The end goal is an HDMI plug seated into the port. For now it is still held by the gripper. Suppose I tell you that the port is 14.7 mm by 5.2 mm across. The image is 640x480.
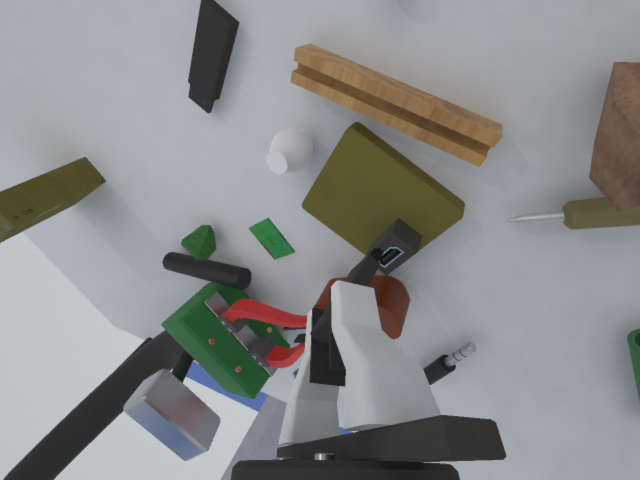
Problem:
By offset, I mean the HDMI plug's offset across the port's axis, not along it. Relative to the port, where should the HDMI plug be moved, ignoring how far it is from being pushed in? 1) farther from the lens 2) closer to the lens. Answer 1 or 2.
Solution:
1
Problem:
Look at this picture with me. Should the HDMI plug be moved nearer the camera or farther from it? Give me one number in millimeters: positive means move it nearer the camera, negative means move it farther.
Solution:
-1.2 mm
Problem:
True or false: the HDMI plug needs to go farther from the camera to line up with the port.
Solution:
True
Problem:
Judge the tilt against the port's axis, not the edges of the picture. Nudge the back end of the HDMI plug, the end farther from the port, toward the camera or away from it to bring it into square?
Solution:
Away from it
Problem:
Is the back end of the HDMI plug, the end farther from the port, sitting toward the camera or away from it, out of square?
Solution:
Toward the camera
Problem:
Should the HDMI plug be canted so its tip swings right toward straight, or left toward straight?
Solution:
Left
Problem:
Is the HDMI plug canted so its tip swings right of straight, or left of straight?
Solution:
Right
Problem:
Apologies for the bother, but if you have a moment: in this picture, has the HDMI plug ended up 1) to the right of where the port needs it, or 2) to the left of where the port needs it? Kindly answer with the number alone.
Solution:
2
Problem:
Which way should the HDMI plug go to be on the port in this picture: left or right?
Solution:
right
